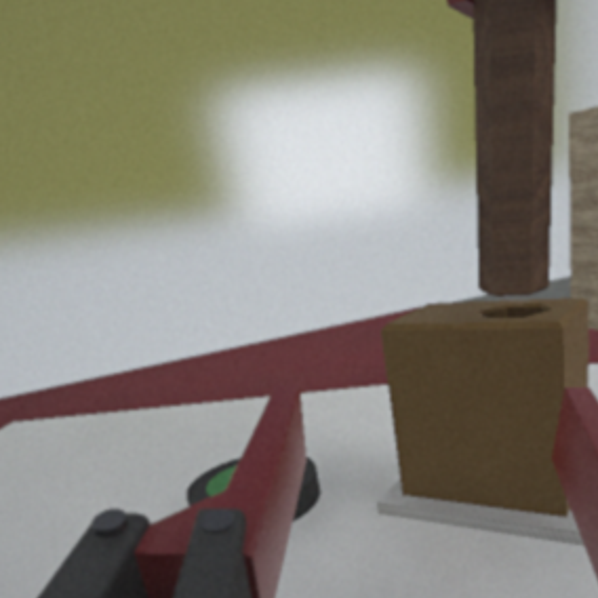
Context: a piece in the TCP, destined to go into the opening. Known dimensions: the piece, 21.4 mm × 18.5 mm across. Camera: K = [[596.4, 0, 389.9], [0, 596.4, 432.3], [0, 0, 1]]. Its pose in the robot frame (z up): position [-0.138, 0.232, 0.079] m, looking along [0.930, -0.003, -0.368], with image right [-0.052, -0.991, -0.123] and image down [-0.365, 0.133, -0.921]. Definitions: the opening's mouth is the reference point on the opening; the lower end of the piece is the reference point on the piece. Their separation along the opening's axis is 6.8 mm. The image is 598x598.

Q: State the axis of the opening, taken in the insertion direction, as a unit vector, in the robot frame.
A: [0.00, 0.00, -1.00]
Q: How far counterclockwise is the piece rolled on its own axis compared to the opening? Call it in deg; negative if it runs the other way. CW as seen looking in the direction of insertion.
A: 15
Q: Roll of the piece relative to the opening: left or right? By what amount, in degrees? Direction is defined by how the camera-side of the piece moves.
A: right, 15 degrees
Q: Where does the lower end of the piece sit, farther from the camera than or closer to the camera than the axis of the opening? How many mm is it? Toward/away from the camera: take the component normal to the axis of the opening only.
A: Unclear from this view: somewhere between 7.0 mm closer and 7.0 mm farther. I'd look again from closer, or from another side.
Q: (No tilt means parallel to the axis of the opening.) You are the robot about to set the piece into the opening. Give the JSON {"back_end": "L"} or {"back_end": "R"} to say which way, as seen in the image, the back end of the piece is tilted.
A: {"back_end": "R"}
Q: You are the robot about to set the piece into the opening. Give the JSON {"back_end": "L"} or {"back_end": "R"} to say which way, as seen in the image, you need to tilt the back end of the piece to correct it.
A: {"back_end": "L"}
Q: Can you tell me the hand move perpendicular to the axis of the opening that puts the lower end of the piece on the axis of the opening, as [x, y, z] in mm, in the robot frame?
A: [3.9, -1.1, 0.0]
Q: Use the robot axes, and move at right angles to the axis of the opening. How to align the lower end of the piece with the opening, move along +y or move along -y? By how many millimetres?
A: -y, 1.1 mm
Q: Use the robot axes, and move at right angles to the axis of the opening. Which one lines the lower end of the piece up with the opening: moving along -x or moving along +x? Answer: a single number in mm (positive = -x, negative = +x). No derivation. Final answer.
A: -3.9
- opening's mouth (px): [514, 310]
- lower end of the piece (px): [513, 291]
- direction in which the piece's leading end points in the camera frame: [0.08, 0.92, 0.38]
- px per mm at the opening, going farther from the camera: 0.6
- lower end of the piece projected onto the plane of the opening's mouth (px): [514, 313]
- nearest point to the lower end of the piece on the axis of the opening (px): [513, 288]
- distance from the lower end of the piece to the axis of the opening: 4.1 mm
